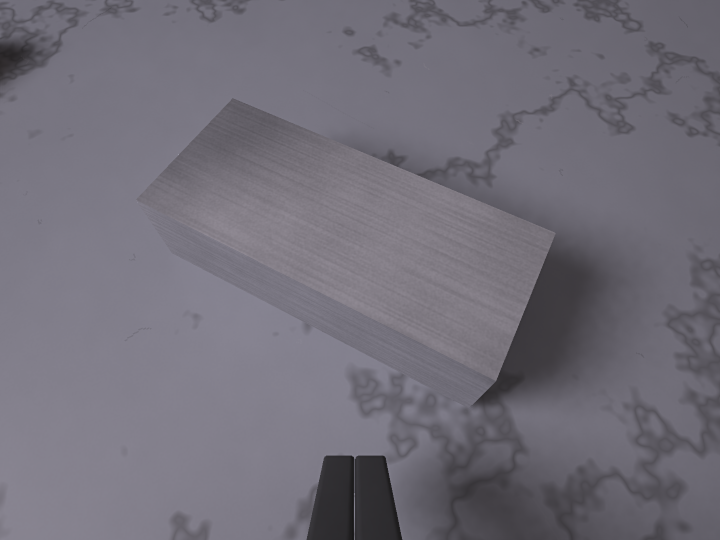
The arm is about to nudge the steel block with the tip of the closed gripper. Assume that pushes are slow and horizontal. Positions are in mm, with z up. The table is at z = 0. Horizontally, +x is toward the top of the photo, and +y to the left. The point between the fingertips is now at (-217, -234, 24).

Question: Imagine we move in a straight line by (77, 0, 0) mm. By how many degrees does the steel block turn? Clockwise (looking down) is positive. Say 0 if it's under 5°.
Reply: -25
